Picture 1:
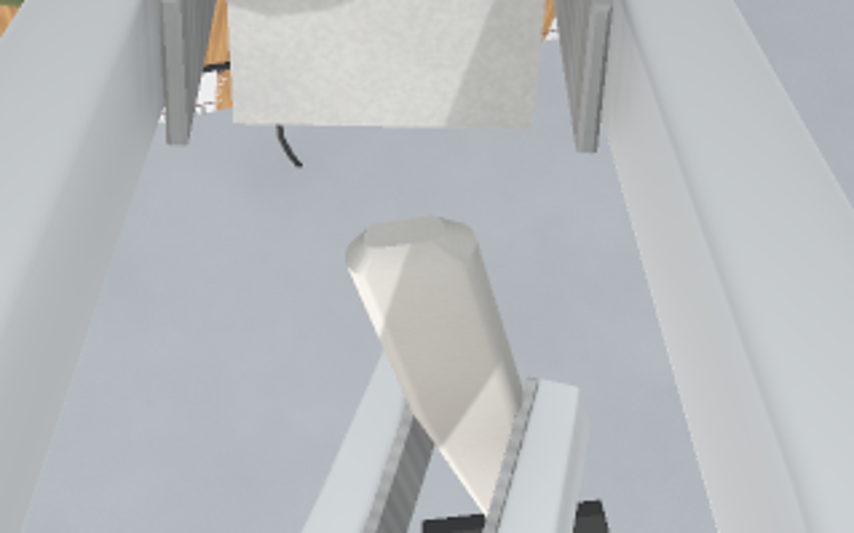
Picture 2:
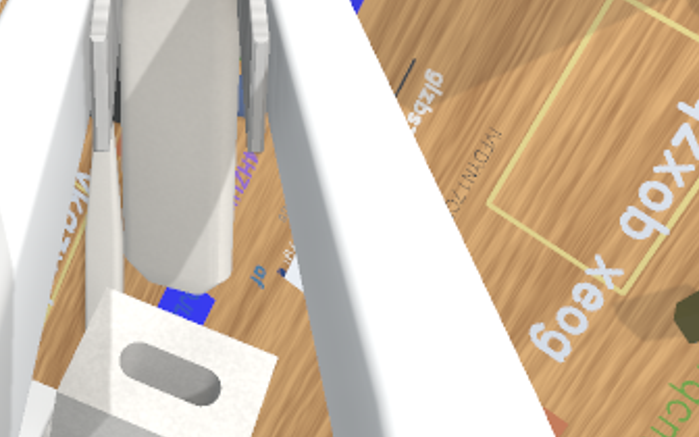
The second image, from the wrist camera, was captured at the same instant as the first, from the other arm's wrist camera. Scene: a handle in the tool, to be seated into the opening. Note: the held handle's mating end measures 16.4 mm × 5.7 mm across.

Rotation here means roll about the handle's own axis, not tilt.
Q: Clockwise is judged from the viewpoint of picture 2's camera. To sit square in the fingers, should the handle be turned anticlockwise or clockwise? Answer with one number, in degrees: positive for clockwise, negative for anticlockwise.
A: -20.6
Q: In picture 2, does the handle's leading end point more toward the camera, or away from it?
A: Away
